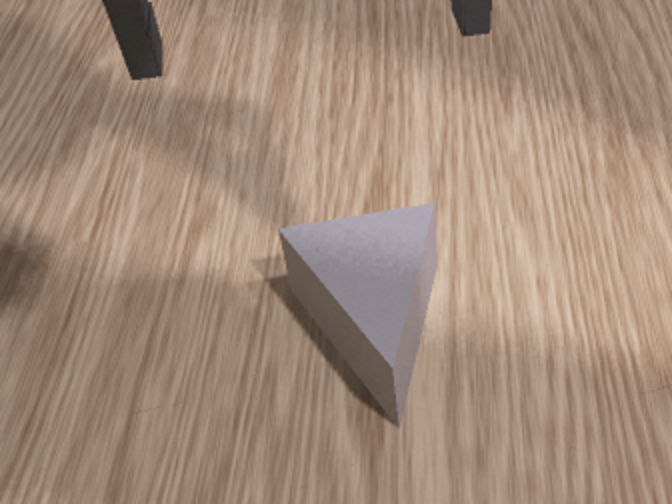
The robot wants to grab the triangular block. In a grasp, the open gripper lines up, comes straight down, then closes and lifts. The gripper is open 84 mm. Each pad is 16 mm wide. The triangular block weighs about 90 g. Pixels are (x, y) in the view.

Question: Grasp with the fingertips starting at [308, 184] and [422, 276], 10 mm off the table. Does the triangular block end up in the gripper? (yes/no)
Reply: no
